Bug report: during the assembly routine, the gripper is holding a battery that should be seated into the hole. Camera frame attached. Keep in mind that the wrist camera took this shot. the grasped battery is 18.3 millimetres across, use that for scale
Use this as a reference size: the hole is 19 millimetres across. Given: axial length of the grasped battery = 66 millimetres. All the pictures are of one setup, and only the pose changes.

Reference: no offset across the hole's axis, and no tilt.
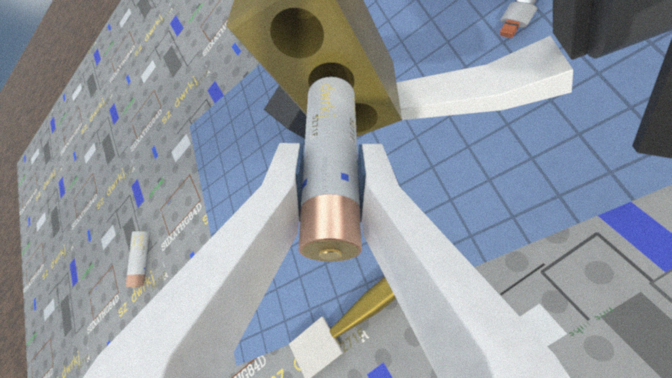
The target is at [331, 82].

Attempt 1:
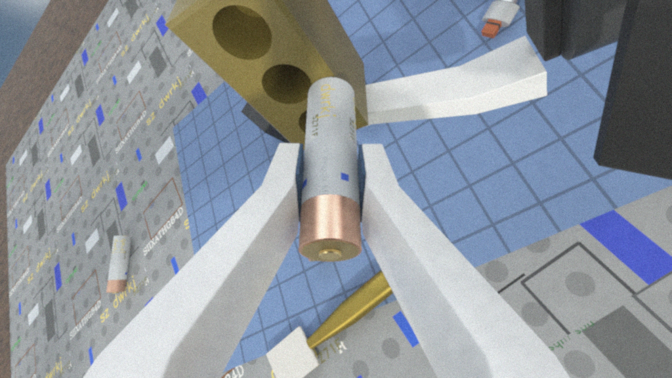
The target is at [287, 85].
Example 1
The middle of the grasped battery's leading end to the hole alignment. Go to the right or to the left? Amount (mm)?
17.4 mm left
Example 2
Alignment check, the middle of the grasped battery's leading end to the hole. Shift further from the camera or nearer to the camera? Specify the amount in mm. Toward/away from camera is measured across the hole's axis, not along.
2.9 mm nearer
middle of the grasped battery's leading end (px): [331, 95]
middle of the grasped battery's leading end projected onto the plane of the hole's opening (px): [331, 95]

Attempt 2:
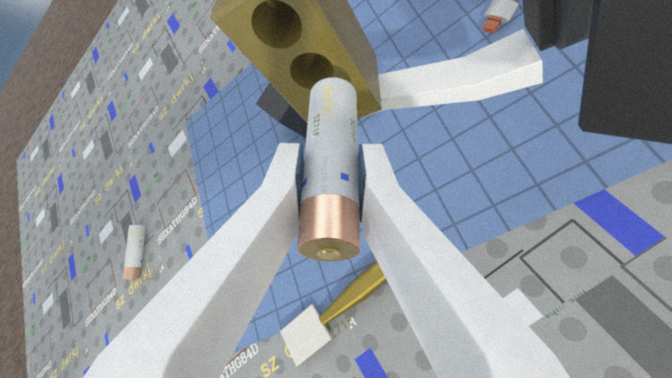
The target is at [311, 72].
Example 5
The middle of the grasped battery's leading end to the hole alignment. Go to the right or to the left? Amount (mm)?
9.2 mm left
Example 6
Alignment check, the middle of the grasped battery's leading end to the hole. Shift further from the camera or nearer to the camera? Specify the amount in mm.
2.9 mm further
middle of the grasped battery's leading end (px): [333, 96]
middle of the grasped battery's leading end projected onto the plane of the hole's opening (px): [333, 67]

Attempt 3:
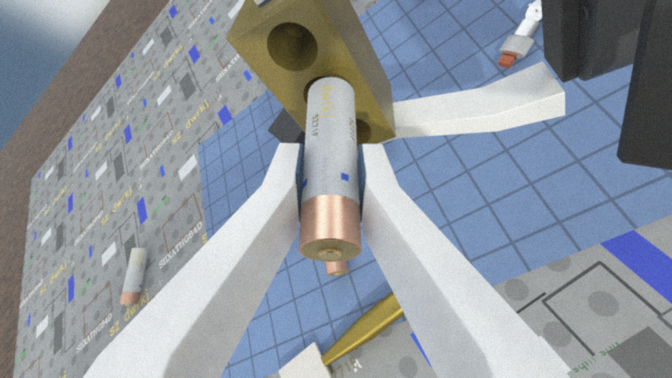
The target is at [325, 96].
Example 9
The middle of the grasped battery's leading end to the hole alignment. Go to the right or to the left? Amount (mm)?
2.3 mm left
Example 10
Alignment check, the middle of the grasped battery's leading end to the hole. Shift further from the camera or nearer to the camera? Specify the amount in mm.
5.4 mm further
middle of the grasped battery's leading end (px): [331, 95]
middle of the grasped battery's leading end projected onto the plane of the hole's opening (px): [332, 85]

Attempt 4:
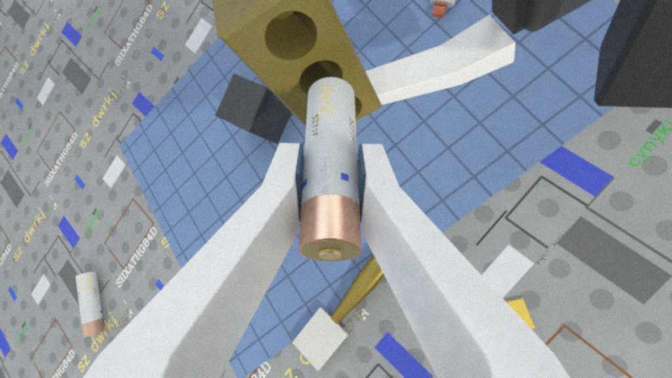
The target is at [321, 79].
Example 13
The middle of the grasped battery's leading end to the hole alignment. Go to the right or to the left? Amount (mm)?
1.5 mm left
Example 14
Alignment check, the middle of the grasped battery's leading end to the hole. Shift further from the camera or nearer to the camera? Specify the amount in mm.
1.9 mm further
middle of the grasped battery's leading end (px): [331, 95]
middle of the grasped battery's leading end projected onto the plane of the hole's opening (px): [323, 74]

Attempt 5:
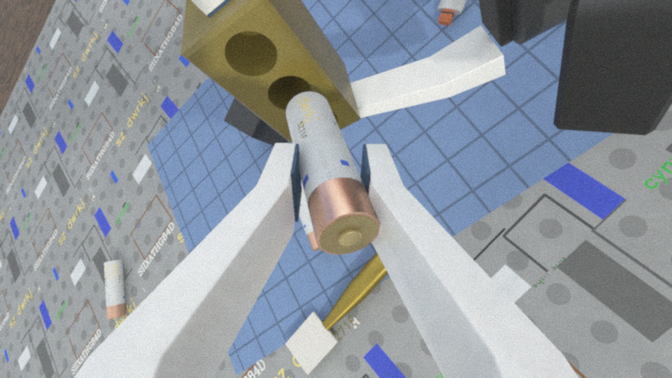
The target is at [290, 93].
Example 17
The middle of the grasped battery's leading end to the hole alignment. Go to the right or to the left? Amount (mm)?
6.1 mm left
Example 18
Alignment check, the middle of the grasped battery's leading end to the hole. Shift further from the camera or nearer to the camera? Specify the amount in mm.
0.2 mm further
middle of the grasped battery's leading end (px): [307, 111]
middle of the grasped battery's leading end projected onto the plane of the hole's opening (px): [304, 91]

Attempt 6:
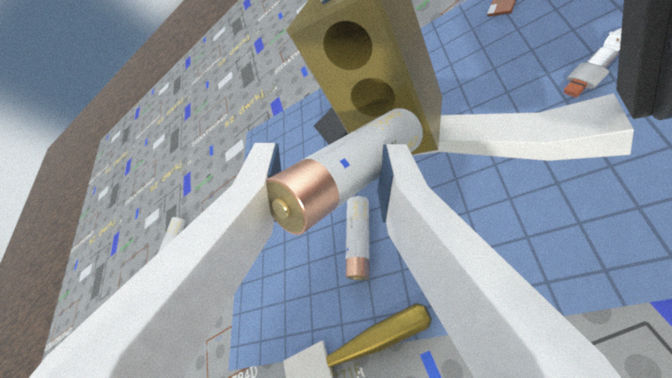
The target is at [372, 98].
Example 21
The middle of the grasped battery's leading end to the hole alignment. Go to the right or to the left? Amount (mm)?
15.1 mm left
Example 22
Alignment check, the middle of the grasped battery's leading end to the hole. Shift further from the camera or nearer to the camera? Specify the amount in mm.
4.2 mm nearer
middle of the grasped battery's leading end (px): [402, 130]
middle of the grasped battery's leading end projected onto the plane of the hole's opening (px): [405, 113]

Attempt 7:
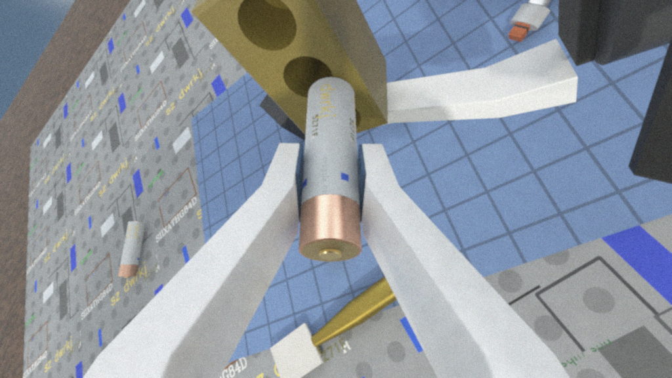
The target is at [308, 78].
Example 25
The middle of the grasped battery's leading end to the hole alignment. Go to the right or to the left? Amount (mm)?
9.7 mm left
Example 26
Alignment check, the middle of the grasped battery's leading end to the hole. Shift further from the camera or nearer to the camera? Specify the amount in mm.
5.8 mm nearer
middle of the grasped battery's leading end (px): [331, 95]
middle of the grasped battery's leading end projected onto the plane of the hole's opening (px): [331, 94]
